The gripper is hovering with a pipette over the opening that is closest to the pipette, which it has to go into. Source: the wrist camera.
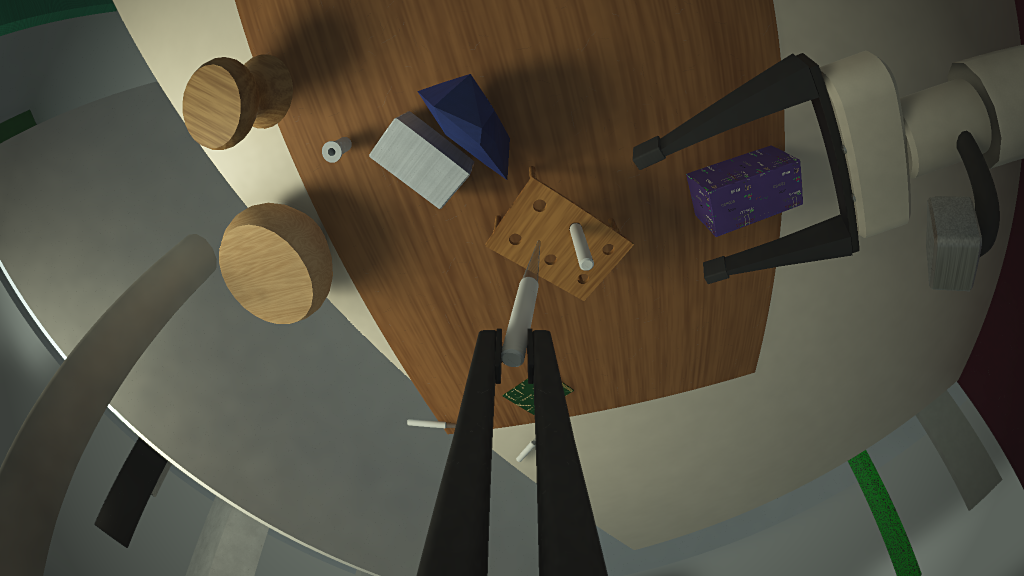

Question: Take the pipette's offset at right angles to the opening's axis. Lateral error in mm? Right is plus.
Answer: -3.1 mm
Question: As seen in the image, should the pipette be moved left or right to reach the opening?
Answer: Right
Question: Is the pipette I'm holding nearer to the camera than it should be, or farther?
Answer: It's farther than it should be.
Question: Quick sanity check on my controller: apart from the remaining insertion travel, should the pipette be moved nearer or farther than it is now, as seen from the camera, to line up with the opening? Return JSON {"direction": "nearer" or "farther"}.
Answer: {"direction": "nearer"}
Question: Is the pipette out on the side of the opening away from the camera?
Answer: Yes
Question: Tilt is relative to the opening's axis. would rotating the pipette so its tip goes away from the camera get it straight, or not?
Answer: no
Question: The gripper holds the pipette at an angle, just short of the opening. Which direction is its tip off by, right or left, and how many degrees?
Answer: Right, 8 degrees
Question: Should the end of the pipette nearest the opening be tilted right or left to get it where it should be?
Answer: left
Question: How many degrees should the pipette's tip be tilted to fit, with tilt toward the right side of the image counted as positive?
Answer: -8°
